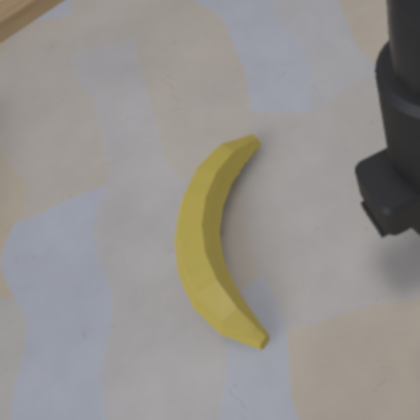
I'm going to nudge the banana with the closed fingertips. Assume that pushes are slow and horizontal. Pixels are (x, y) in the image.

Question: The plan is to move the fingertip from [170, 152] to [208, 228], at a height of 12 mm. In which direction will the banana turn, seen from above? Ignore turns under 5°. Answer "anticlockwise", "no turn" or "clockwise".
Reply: clockwise
